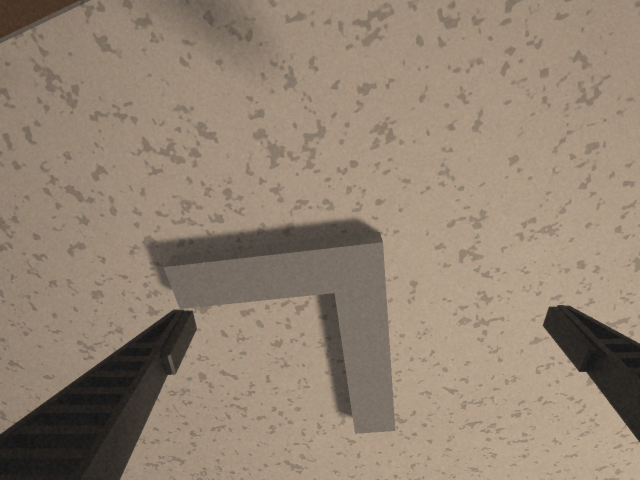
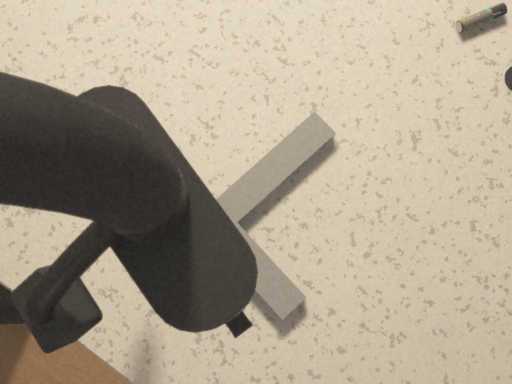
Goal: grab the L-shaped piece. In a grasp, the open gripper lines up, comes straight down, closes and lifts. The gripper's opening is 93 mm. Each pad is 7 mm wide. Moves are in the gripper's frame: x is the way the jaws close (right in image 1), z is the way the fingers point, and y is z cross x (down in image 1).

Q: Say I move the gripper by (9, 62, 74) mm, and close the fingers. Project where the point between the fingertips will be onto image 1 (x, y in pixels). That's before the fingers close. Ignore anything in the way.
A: (367, 319)

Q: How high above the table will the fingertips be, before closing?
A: 7 mm

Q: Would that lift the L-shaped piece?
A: Yes.

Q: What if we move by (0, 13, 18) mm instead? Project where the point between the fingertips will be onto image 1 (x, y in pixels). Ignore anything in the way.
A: (360, 310)

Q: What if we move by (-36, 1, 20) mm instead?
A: (249, 281)
